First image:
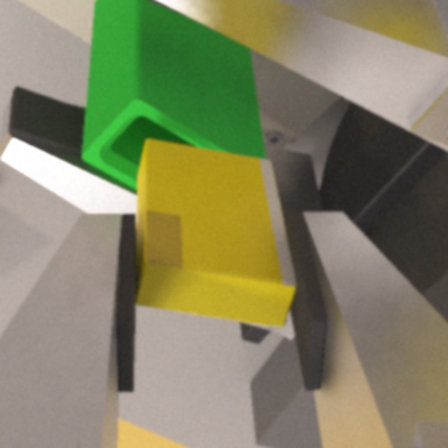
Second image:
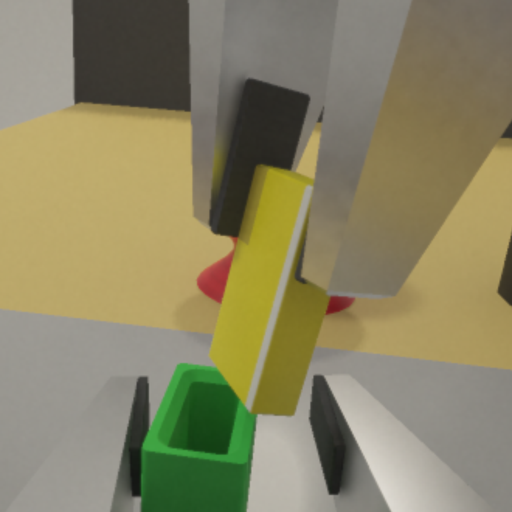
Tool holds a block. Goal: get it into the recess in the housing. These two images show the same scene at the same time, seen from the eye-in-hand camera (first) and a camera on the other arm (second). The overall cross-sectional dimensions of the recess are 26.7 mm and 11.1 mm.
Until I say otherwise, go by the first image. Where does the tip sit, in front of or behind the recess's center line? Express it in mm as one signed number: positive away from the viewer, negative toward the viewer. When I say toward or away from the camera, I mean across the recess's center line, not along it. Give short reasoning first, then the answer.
The first image: tip at (204, 168), recess at (177, 168)
The second image: tip at (248, 385), recess at (208, 407)
Let g be the gap along the axis, d the offset away from the first image's camera, and s the offset to the right in the first image
s ≈ 5.4 mm
In the first image it looks 0.2 mm out along the axis: 0.66 g + 0.75 d - 0.02 s = 0.2
In the second image it looks 4.7 mm out along the axis: 0.86 g - 0.29 d - 0.43 s = 4.7
Solving: g = 6.4 mm, d = -5.2 mm
Answer: -5.2
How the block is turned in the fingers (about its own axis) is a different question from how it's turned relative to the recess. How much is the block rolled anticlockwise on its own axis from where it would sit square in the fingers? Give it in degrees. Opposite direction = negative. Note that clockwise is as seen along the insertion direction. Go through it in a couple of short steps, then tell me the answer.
Across its tip, its midline runs from (143, 158) to (263, 179)
Square in the fingers, that would run from (142, 168) to (265, 168)
So it's rolled about 12° clockwise
Answer: -12
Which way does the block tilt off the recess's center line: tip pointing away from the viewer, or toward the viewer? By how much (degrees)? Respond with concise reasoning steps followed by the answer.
Tip at (204, 168)
30 mm back along its center line: (212, 259)
If it were straight, that would be at (212, 285)
The difference has a component of 23.7 px toward the viewer
At about 4.11 px/mm, that's 23.7 / 4.11 = 5.8 mm
Its rear end leans asin(5.8 / 30) = 11° that way, so its tip points away from the viewer
Answer: away, 11 degrees
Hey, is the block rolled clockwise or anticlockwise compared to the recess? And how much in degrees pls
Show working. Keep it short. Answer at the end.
Across its tip, its midline runs from (143, 158) to (263, 179)
Matched to the recess, that would run from (155, 135) to (251, 200)
So it's rolled about 26° anticlockwise
Answer: anticlockwise, 26 degrees
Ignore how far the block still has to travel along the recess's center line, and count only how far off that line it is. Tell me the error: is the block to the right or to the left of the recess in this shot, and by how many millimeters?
To the right, 5.4 millimeters
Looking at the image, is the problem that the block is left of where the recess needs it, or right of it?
It's right of it.
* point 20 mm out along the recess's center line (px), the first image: (179, 239)
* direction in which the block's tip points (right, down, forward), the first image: [-0.03, -0.47, 0.88]
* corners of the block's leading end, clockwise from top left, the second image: (209, 357), (245, 361), (291, 416), (250, 413)
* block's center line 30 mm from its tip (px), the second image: (289, 234)
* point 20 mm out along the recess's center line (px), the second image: (215, 314)
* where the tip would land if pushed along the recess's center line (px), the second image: (245, 413)
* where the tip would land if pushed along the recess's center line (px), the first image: (202, 147)
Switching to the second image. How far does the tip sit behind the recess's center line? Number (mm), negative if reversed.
-1.3
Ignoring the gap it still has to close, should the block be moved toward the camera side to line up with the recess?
No
